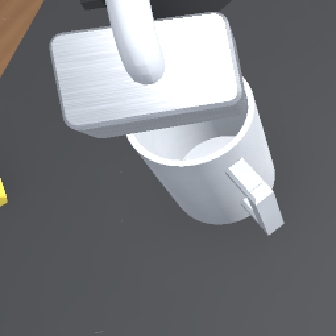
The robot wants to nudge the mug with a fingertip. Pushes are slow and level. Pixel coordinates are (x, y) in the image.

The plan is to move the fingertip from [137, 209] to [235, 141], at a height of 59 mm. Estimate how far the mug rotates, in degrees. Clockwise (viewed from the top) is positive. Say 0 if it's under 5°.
-43
